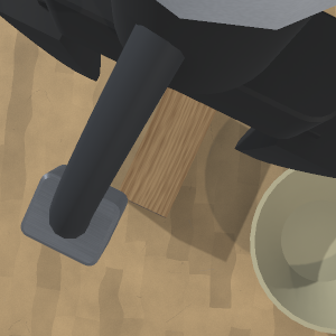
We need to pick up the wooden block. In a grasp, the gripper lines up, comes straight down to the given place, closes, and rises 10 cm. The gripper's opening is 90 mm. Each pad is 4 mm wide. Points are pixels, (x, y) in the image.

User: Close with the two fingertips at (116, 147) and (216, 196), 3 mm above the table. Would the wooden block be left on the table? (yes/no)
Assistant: no
